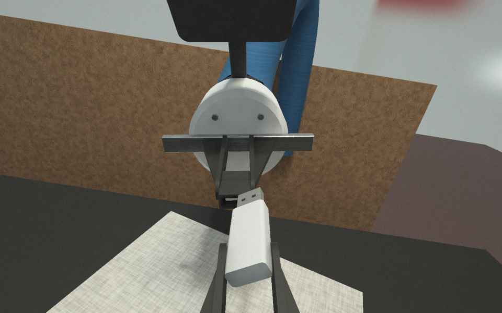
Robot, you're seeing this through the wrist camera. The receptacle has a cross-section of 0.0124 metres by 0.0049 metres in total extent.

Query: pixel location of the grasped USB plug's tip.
[250, 194]
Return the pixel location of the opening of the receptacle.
[234, 201]
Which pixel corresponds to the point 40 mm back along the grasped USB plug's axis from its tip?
[248, 261]
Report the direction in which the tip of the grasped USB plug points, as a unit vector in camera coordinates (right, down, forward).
[0.02, -0.43, 0.90]
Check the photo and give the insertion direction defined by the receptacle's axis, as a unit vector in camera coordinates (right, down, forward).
[-0.02, -0.47, 0.88]
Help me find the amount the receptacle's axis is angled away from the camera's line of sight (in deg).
39°
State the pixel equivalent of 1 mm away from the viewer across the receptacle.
1.5
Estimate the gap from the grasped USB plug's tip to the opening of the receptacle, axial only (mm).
2.7 mm
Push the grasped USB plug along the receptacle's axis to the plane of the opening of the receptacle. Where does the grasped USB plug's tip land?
[250, 191]
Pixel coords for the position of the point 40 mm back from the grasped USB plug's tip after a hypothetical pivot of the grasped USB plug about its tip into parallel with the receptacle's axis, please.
[252, 265]
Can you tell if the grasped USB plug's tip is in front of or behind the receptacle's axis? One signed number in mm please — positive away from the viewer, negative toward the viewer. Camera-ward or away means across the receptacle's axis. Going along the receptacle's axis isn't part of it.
-6.8
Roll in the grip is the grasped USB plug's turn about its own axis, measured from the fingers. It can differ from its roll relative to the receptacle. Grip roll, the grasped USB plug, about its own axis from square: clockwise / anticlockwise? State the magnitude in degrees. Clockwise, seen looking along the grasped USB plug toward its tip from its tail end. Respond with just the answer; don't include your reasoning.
anticlockwise, 25°
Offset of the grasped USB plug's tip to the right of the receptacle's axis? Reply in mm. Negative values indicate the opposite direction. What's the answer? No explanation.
8.0
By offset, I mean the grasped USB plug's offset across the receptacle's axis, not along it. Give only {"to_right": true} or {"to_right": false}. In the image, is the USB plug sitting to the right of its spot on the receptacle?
{"to_right": true}
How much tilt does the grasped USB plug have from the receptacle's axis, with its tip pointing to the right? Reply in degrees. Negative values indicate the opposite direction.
2
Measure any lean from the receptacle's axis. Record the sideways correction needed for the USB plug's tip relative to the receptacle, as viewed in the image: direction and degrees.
Left, 2°
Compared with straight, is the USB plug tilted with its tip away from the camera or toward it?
It's tilted with its tip away from the camera.
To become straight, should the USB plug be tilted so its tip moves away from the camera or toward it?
It should be tilted so its tip moves toward the camera.
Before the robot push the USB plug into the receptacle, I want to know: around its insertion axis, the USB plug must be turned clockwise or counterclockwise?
Clockwise
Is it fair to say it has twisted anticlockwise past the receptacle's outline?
Yes
